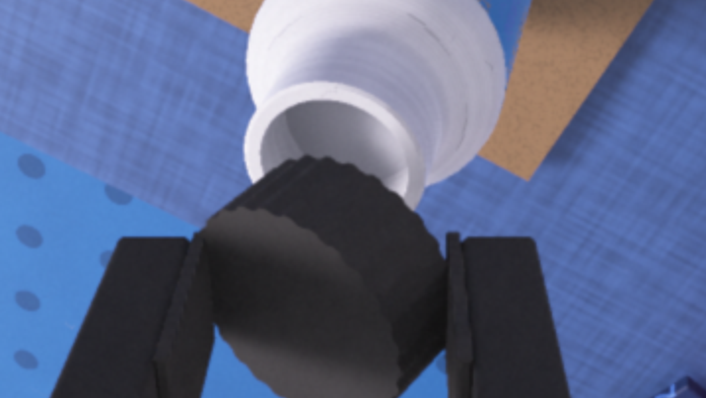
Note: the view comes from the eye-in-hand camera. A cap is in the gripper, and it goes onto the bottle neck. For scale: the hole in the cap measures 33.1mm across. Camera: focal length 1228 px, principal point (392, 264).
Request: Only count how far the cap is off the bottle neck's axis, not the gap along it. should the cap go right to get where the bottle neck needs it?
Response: no
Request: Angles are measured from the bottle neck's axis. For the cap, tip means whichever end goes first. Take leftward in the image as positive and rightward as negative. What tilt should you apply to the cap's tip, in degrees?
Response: 20°
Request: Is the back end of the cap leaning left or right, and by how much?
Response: Left, 20°
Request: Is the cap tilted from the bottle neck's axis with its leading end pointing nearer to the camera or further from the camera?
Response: nearer
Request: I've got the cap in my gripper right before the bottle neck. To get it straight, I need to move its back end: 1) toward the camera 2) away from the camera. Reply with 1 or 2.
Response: 1
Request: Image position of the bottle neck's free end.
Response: (333, 166)
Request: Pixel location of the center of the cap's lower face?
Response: (353, 264)
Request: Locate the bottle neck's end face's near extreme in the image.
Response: (361, 95)
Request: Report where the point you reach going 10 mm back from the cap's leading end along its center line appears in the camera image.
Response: (313, 300)
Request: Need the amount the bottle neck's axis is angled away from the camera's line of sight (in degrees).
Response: 36°
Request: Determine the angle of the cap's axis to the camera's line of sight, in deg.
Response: 52°
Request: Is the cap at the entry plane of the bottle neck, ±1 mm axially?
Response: no
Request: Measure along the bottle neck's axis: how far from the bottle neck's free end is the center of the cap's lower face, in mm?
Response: 22.3 mm
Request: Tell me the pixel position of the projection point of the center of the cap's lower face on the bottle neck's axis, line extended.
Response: (297, 244)
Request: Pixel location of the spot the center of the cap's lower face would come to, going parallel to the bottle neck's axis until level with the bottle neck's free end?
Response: (383, 185)
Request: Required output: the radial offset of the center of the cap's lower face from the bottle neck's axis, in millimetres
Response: 9.0 mm
